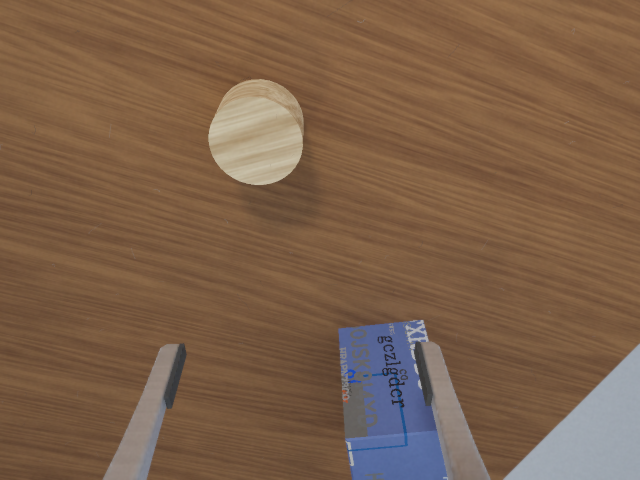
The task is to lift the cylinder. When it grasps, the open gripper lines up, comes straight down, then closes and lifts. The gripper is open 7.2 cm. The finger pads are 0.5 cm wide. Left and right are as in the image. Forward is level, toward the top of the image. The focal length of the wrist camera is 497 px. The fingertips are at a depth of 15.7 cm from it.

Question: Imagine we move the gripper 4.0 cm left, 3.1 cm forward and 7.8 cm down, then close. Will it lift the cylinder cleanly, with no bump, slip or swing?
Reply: No

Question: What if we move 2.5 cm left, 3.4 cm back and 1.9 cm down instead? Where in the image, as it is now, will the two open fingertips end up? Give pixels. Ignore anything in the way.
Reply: [144, 375] and [332, 373]

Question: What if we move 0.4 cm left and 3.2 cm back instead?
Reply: [188, 412] and [393, 410]
